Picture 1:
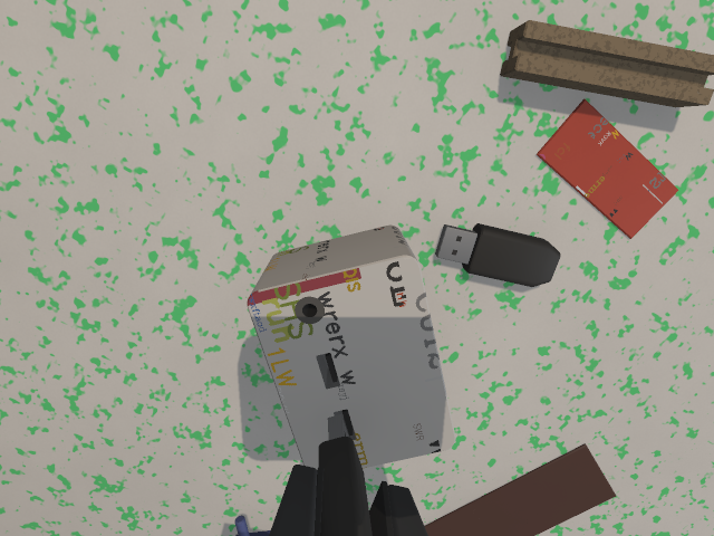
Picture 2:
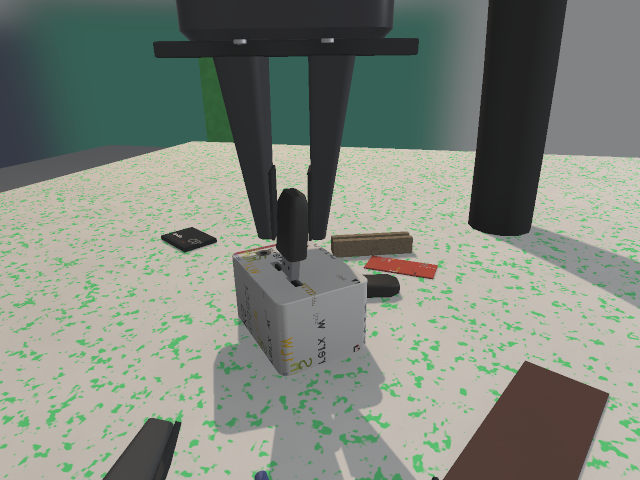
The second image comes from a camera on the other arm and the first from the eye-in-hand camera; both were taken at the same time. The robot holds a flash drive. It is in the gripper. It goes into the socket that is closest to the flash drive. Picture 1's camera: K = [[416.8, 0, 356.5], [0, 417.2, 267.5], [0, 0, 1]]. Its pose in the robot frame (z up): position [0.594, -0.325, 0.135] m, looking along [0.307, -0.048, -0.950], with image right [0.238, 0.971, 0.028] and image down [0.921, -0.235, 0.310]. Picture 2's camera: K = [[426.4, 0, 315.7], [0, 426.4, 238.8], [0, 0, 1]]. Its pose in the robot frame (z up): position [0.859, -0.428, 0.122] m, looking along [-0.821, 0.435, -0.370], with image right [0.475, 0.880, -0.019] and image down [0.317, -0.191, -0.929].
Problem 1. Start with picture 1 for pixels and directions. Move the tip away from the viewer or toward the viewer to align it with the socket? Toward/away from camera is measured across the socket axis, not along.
Away

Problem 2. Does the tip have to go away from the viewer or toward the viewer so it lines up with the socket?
Away

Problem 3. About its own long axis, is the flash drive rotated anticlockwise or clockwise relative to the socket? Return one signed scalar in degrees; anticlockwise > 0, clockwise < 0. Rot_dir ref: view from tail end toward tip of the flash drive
0

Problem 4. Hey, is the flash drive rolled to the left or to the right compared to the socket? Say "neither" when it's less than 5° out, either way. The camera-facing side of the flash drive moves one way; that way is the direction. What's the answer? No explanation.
neither

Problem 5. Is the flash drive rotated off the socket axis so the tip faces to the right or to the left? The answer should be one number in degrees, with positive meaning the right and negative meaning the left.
-4

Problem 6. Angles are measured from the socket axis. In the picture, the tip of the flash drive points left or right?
left

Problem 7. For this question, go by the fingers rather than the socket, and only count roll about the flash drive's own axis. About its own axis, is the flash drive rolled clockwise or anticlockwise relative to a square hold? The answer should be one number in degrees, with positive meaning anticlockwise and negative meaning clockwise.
31

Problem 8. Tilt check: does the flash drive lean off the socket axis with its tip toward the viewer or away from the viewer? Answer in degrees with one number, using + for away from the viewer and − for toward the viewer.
-4
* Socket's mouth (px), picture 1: (345, 425)
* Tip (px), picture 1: (339, 429)
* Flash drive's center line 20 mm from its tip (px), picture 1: (343, 483)
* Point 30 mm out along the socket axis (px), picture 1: (345, 504)
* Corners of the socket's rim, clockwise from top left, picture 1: (333, 412), (347, 409), (356, 439), (342, 442)
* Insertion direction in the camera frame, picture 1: [-0.03, -0.31, 0.95]
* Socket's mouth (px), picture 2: (294, 281)
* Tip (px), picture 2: (290, 274)
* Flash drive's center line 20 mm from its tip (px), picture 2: (291, 239)
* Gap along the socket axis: 3 mm
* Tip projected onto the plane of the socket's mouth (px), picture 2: (290, 280)
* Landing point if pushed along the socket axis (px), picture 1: (339, 422)

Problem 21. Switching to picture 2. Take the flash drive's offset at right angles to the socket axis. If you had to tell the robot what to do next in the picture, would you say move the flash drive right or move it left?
I'd say move it right.

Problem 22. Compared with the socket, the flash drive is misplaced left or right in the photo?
Left

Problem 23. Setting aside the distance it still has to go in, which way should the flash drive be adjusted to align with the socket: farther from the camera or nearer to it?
Nearer
